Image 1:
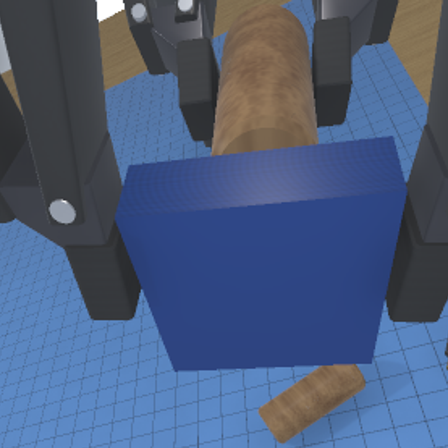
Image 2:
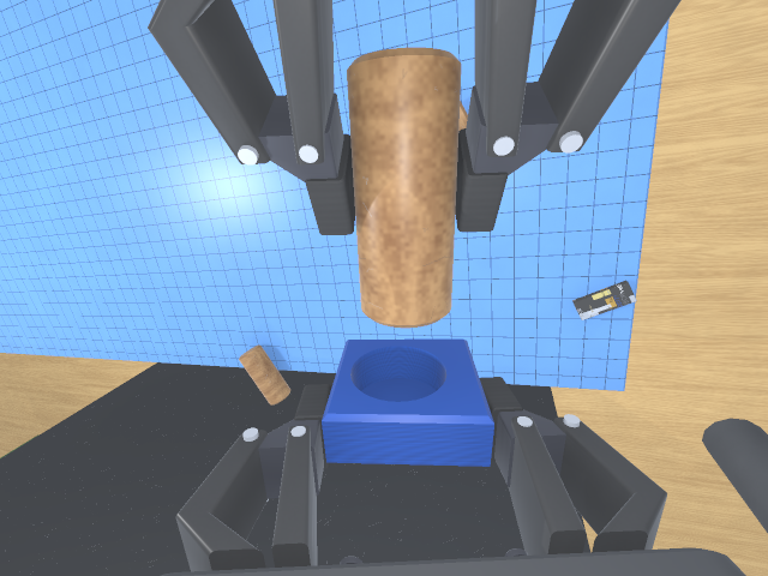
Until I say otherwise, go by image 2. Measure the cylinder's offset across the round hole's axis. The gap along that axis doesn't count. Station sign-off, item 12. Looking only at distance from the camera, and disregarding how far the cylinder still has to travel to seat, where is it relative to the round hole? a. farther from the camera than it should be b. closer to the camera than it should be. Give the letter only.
b
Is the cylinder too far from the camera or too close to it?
Too close to the camera, by 2.3 mm.
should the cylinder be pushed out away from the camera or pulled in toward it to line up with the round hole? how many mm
pushed out away from the camera, 2.3 mm
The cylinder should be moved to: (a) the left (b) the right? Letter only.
a
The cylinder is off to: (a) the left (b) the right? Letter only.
b
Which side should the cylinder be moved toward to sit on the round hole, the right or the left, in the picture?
left
